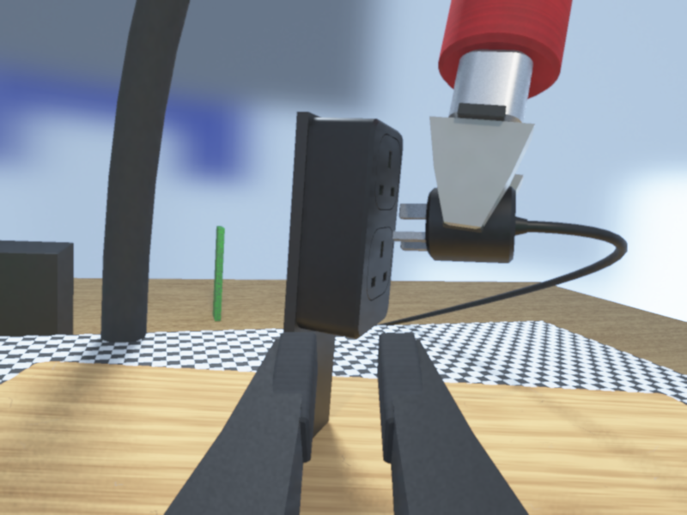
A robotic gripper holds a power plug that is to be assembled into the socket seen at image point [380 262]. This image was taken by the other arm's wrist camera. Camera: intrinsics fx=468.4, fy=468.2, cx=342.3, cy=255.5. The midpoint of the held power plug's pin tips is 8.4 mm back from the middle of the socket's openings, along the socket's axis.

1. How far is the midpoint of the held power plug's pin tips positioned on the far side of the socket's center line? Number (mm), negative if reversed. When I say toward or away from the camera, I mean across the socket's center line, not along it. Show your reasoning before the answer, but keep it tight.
Tip at [398, 224], socket at [380, 262]
Gap along the axis ≈ 8.4 mm
Pushed straight in, it lands at [384, 223]
Its miss has a component of 1.4 px towards the camera
Scale that way ≈ 0.5 px/mm
Offset = 1.4 / 0.5 = 2.8 mm
=> -2.8
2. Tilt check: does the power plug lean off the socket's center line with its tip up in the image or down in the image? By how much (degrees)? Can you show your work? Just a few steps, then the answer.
Tip at [398, 224]
50 mm back along its center line: [494, 225]
If it were straight, that would be at [493, 234]
The difference has a component of 8.4 px up in the image
At about 1.96 px/mm, that's 8.4 / 1.96 = 4.3 mm
Its tail end leans asin(4.3 / 50) = 5° that way, so its tip points down in the image
=> down, 5°
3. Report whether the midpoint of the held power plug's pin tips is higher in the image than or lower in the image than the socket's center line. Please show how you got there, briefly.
Tip at [398, 224], socket at [380, 262]
Gap along the axis ≈ 8.4 mm
Pushed straight in, it lands at [384, 223]
Its miss has a component of 39.7 px up in the image
Scale that way ≈ 1.79 px/mm
Offset = 39.7 / 1.79 = 22.2 mm
=> higher
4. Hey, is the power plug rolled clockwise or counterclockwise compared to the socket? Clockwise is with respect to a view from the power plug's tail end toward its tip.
clockwise
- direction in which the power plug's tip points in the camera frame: [-0.95, -0.03, 0.32]
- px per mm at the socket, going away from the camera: 0.5
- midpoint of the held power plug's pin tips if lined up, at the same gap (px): [395, 264]
